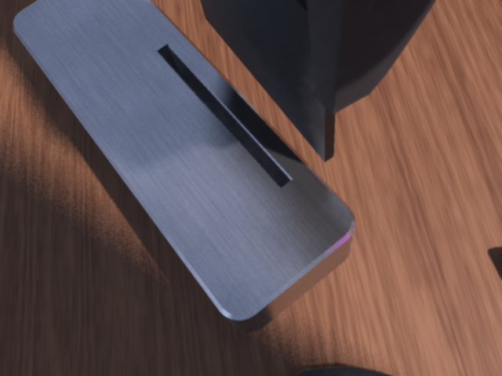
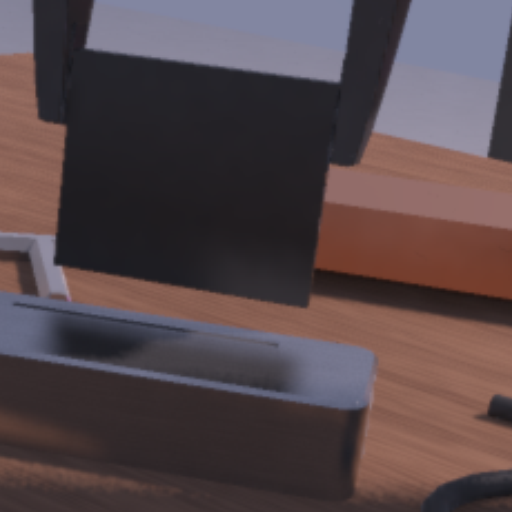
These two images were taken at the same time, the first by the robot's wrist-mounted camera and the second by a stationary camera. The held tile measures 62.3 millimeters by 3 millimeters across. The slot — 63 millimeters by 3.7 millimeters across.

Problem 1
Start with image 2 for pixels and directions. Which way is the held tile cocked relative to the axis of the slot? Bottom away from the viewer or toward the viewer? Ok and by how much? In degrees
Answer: 0°
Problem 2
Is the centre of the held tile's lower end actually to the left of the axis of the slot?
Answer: No
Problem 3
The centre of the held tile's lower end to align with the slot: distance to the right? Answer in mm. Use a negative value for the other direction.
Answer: -7.3
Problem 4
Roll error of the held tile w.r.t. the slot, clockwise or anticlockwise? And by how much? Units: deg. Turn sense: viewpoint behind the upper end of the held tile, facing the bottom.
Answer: 4° clockwise
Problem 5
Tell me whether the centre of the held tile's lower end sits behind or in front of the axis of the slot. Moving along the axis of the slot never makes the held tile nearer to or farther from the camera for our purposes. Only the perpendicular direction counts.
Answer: Behind
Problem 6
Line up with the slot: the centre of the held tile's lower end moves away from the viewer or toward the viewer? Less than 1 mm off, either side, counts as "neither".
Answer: Toward
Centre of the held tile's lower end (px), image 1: (264, 82)
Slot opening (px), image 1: (219, 110)
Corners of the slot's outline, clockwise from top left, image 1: (158, 51), (167, 44), (290, 179), (280, 186)
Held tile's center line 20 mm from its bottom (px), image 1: (256, 37)
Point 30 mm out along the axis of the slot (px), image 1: (197, 46)
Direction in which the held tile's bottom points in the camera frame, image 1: [0.13, 0.40, 0.91]
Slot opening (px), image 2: (143, 322)
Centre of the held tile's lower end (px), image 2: (178, 285)
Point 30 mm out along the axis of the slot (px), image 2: (157, 197)
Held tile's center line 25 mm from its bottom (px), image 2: (190, 183)
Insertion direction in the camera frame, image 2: [-0.08, 0.94, 0.34]
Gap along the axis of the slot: 6.3 mm
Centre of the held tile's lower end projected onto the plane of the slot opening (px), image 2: (175, 310)
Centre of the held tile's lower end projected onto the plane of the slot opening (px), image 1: (266, 94)
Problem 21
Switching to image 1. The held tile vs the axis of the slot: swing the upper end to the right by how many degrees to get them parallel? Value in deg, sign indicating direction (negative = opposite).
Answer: 0
